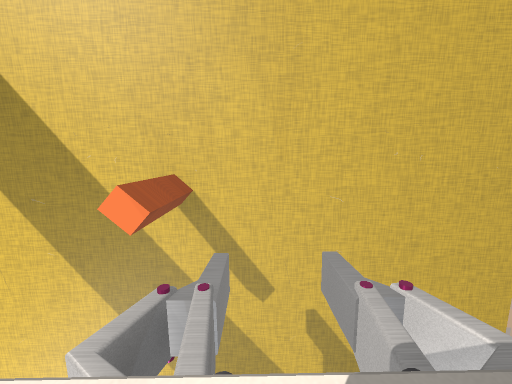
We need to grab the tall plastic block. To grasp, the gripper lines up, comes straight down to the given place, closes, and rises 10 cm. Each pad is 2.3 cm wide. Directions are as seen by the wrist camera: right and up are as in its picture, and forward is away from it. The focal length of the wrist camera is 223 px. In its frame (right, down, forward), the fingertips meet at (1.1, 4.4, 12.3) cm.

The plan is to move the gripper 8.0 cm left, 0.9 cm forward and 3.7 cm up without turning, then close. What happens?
It's held firmly, and lifts cleanly.

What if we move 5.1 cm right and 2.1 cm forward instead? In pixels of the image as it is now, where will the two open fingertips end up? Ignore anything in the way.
(312, 260) and (390, 259)

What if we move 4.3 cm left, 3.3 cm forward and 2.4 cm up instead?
(173, 221) and (246, 220)

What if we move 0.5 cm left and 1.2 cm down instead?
(220, 293) and (312, 292)

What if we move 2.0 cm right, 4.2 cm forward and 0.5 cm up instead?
(263, 245) and (332, 244)

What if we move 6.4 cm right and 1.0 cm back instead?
(354, 280) and (454, 278)

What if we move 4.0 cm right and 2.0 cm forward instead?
(295, 261) and (374, 260)

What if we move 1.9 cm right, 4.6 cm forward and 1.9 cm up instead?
(262, 225) and (329, 225)
